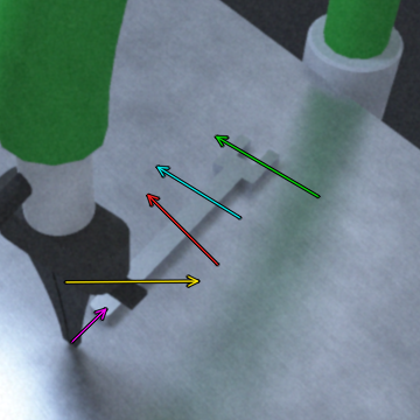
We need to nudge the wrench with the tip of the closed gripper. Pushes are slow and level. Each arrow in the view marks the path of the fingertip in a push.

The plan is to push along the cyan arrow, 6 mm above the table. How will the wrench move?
It slides, and turns counterclockwise by about 30° (seen from above).
